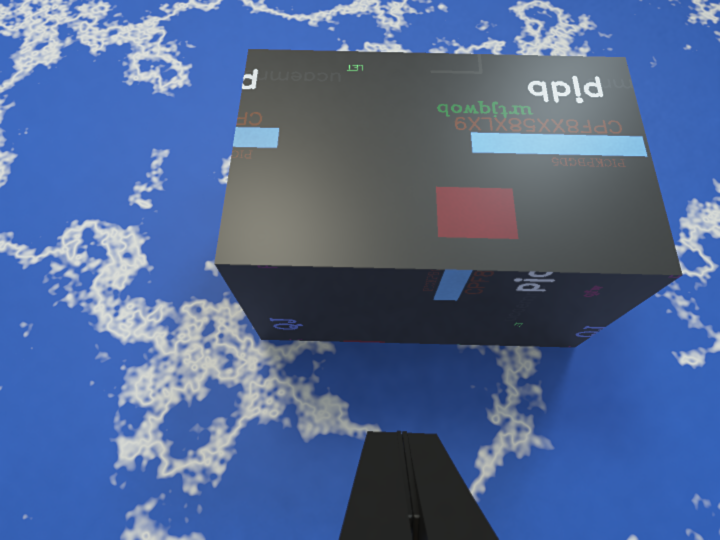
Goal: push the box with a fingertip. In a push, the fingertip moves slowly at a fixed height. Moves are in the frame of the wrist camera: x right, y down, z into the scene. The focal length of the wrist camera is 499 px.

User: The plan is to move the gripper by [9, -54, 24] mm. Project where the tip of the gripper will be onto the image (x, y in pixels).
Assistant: [426, 228]

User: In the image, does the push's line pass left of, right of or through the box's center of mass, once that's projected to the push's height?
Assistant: Through it

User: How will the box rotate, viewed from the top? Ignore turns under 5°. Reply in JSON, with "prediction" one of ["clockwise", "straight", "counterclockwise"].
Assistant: {"prediction": "straight"}
